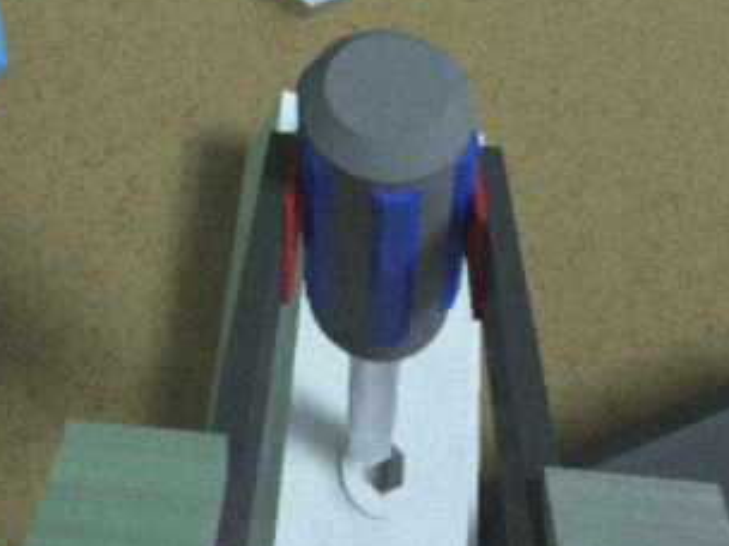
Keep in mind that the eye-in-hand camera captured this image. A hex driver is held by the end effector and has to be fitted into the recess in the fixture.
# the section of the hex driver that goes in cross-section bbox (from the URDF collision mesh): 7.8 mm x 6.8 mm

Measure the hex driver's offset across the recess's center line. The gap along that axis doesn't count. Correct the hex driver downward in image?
Yes
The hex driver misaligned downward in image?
No
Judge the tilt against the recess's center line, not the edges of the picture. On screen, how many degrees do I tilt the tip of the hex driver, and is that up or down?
19°, up
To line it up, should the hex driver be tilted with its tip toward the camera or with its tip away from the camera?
Tilt it 11° with its tip toward the camera.
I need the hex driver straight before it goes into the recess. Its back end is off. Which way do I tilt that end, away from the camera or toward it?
Away from the camera.
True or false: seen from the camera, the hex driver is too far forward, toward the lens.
True
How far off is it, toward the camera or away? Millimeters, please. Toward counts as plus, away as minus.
+3 mm
